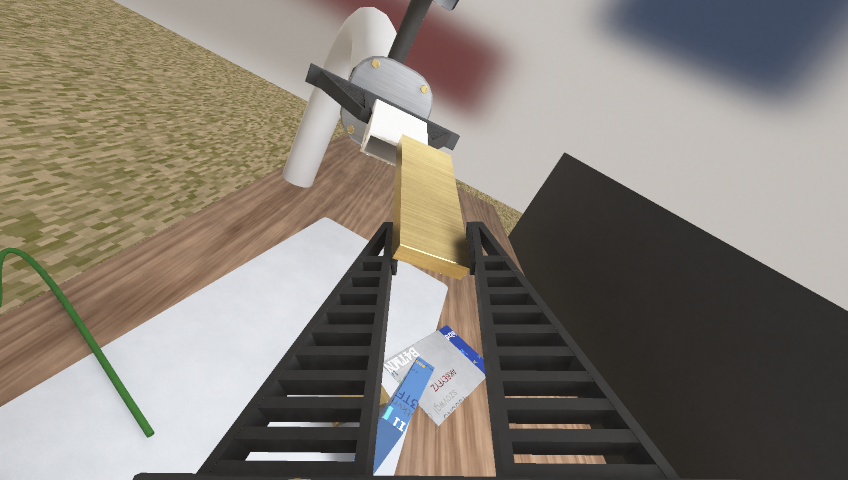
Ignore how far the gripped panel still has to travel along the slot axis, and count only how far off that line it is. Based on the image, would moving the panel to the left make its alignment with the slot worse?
No
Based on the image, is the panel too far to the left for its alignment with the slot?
No
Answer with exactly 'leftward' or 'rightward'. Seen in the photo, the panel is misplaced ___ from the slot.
rightward
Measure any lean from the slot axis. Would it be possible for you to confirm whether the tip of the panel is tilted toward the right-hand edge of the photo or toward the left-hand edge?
It is tilted toward the left-hand edge.
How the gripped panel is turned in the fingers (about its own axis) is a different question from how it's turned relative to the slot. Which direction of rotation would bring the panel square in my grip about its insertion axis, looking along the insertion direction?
Counterclockwise
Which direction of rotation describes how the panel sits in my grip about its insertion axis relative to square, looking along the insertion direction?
Clockwise
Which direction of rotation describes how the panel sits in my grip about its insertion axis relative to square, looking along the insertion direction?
Clockwise
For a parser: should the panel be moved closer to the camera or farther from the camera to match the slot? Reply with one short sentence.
It should be moved farther from the camera.
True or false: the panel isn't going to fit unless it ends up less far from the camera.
False
